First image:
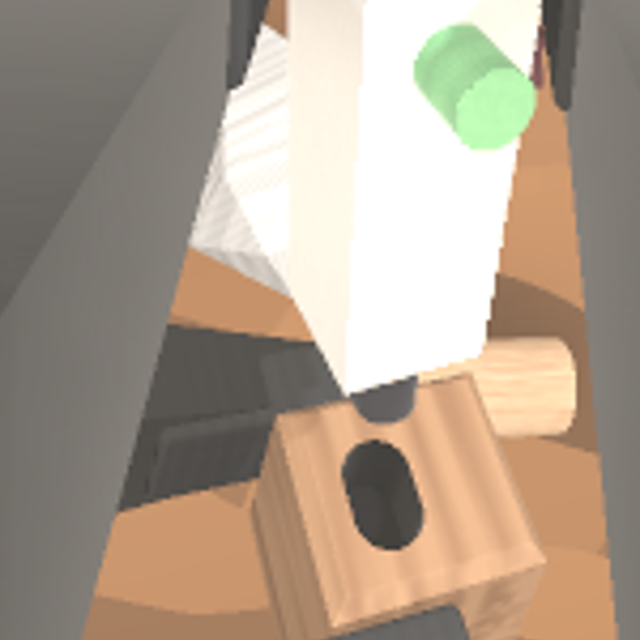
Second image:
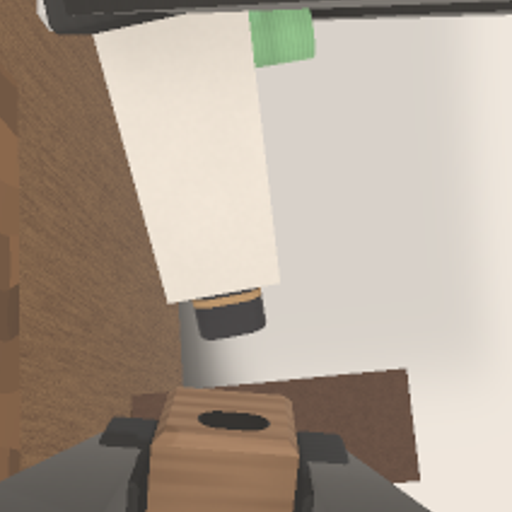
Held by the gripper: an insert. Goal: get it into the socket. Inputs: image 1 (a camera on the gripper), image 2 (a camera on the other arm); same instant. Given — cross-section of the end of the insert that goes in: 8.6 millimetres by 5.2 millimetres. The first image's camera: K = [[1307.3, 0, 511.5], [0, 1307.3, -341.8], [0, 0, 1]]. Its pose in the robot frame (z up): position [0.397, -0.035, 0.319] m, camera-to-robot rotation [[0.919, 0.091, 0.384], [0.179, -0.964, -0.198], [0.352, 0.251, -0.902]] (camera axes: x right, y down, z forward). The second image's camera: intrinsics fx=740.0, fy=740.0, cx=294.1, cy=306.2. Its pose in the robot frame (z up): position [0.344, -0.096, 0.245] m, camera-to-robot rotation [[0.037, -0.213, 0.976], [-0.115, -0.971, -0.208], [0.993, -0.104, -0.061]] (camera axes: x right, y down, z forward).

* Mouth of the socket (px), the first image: (382, 493)
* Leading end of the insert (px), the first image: (376, 388)
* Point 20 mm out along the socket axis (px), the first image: (434, 338)
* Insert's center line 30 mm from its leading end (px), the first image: (403, 58)
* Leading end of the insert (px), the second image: (233, 330)
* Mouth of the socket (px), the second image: (233, 420)
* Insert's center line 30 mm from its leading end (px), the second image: (185, 86)
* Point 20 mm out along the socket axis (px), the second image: (247, 274)
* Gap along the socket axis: 13.3 mm
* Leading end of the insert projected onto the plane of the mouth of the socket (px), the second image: (224, 429)
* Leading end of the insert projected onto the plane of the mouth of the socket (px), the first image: (344, 489)

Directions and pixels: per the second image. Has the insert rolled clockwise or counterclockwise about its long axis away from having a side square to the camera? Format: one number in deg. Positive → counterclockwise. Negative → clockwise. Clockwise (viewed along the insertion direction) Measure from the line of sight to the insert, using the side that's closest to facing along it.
-2.0

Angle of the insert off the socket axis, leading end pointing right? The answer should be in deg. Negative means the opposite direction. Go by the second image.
15.4

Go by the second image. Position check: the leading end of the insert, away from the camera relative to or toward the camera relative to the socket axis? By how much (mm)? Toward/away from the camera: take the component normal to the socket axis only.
Toward, 3.2 mm
